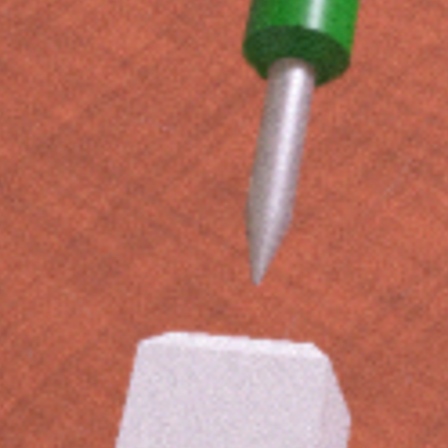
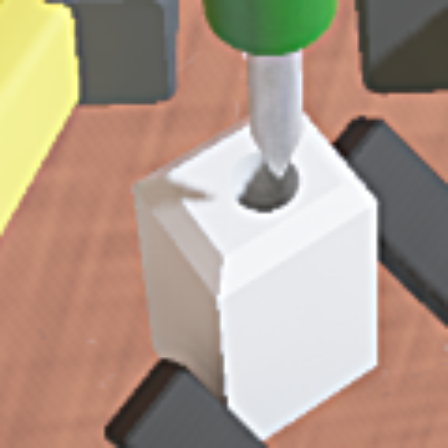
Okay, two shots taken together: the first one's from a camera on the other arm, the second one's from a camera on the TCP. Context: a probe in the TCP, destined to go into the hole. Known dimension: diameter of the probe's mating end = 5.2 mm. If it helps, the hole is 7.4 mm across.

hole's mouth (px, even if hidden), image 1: (258, 357)
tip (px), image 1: (255, 284)
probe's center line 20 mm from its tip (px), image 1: (284, 120)
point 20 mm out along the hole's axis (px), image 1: (288, 191)
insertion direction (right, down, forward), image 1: [-0.20, 0.88, -0.43]
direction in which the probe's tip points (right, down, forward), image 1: [-0.19, 0.89, -0.42]
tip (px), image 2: (279, 174)
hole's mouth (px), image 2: (264, 181)
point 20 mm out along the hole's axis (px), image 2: (257, 64)
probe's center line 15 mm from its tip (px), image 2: (274, 86)
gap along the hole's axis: 7 mm
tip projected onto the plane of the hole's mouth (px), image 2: (281, 211)
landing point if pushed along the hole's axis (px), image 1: (245, 341)
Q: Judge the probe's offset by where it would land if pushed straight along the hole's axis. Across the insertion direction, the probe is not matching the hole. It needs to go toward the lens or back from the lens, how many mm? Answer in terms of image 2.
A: Back from the lens, 4 mm.
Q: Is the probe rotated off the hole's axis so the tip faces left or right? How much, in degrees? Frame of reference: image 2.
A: 0°
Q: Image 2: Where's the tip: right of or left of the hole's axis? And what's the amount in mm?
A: 2 mm right
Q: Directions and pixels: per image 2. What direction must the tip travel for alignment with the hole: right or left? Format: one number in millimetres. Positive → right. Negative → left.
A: -2
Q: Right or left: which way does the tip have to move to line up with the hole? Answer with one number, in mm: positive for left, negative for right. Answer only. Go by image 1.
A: -2
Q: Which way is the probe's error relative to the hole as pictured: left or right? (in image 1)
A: Left
